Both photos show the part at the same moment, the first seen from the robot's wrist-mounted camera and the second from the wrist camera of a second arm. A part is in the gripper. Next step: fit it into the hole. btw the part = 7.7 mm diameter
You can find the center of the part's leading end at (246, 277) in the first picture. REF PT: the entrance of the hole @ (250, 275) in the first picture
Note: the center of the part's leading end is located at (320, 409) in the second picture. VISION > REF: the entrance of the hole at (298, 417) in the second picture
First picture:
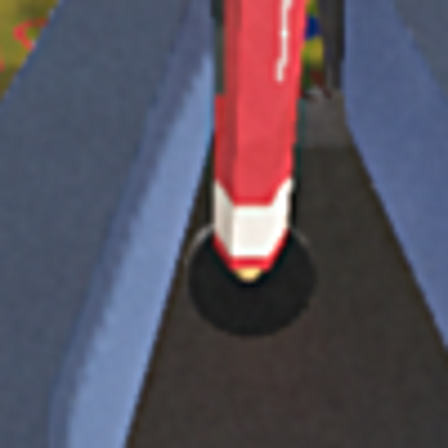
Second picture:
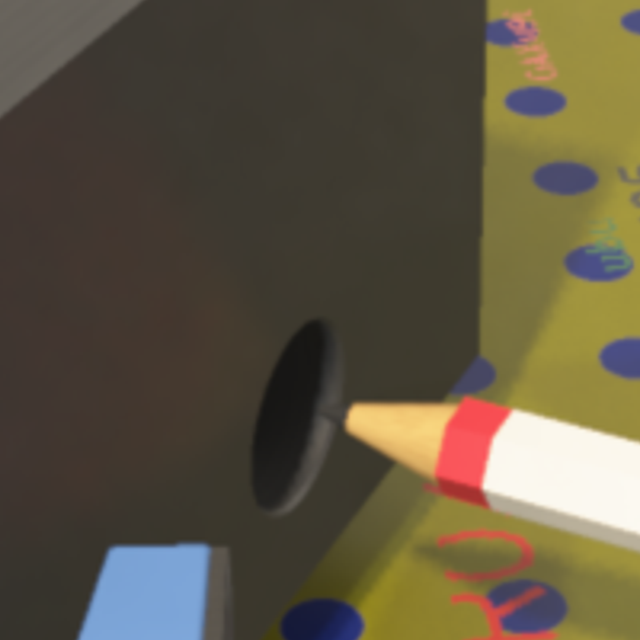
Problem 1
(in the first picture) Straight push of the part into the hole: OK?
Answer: Yes. It's lined up and straight, so guide it straight in.
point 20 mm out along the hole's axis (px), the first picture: (253, 209)
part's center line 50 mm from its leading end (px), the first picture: (257, 85)
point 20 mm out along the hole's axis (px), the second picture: (538, 483)
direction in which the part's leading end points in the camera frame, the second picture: [-0.90, -0.26, 0.35]
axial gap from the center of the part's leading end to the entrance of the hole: 2 mm
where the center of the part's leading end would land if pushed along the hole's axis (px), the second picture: (301, 404)
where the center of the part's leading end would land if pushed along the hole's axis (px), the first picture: (246, 282)
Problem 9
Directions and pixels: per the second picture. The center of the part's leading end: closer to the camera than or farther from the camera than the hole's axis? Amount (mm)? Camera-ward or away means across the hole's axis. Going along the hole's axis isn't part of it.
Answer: 0 mm
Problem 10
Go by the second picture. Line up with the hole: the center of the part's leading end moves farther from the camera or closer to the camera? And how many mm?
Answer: 0 mm
